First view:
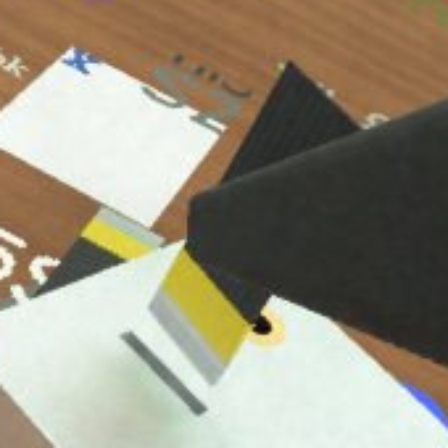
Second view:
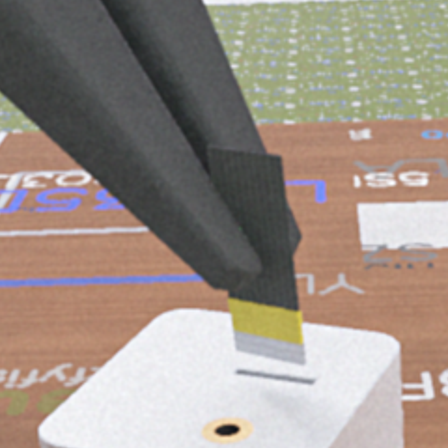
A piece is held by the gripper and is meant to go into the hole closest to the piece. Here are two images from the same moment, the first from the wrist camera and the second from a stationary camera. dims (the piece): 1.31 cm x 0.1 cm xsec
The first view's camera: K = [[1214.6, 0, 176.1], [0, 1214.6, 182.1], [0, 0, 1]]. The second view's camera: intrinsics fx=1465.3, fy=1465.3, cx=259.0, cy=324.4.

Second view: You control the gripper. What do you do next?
Swing the piece's back end 2.6° right and 4.3° farther from the camera, pivoting on its tip. Roll it 7.9° counterclockwise, as seen from its back end. Move the piece 0.7 mm farther from the camera. Then guide it straight in.
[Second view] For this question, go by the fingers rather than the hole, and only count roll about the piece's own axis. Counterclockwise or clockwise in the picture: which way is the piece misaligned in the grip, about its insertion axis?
counterclockwise
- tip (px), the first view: (180, 346)
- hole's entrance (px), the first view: (164, 370)
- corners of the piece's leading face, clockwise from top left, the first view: (146, 308), (152, 307), (216, 385), (210, 387)
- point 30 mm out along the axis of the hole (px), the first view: (263, 180)
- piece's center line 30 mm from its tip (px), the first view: (299, 148)
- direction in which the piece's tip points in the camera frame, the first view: [-0.42, 0.77, 0.49]
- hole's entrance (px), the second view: (274, 375)
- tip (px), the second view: (270, 357)
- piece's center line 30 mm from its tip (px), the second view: (248, 190)
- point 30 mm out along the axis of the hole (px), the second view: (261, 205)
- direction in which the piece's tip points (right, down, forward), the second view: [0.11, 0.86, 0.50]
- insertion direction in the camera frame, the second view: [0.07, 0.90, 0.44]
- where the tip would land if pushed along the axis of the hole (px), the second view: (272, 378)
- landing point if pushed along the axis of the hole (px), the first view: (169, 368)
